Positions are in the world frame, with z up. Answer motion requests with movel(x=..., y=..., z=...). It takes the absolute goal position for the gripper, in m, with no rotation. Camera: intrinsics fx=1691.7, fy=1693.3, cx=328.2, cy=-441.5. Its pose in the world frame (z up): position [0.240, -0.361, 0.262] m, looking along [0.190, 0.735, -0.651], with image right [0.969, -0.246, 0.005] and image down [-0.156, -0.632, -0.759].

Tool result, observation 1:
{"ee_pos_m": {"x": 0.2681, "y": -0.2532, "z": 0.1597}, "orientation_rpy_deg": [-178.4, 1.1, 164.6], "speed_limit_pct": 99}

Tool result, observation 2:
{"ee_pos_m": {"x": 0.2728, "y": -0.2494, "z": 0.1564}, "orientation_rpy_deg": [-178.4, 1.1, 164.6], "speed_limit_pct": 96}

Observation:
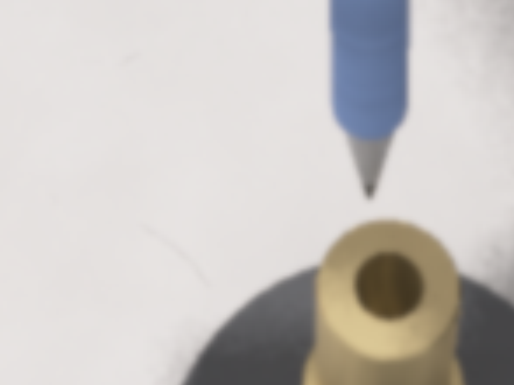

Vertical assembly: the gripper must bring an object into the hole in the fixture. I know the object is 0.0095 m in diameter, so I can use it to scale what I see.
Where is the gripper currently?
{"x": 0.2728, "y": -0.2494, "z": 0.1564}

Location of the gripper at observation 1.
{"x": 0.2681, "y": -0.2532, "z": 0.1597}

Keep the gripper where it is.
movel(x=0.2728, y=-0.2494, z=0.1564)

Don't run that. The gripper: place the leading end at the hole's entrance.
movel(x=0.2759, y=-0.2503, z=0.1326)
